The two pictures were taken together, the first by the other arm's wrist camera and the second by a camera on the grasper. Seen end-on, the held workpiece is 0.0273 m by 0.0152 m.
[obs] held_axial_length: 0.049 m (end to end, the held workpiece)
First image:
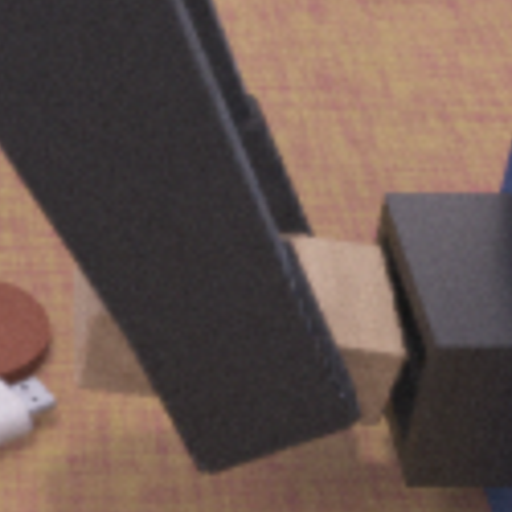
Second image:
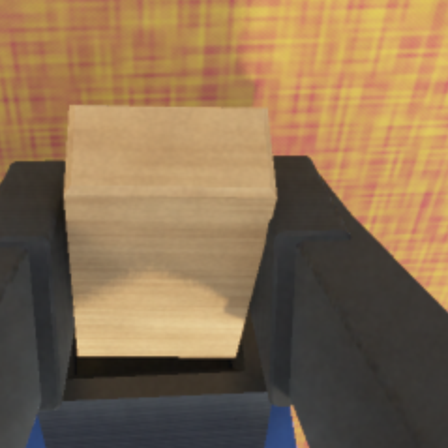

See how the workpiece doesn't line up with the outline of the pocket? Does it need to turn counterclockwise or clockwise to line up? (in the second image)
counterclockwise
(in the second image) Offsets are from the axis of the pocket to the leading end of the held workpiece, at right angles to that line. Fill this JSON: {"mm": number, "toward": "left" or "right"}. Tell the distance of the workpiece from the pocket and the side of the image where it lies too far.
{"mm": 1.0, "toward": "right"}
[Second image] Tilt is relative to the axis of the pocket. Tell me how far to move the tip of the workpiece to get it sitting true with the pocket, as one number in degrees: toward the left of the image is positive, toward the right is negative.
-2.9°
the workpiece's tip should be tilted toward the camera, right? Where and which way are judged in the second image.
yes
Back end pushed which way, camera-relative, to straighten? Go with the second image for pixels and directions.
Away from the camera.
